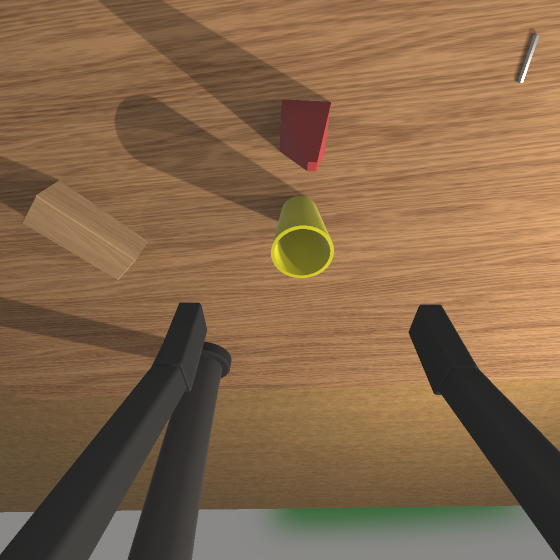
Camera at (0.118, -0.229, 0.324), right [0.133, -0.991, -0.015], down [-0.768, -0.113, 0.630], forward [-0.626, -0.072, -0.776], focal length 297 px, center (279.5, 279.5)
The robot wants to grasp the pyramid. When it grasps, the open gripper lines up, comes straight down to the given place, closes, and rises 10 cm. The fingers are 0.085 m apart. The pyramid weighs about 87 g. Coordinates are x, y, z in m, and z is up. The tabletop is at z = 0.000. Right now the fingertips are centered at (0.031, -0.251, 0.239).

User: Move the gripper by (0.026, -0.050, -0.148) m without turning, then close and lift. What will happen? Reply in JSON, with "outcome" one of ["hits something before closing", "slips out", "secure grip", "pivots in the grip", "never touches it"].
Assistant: {"outcome": "hits something before closing"}
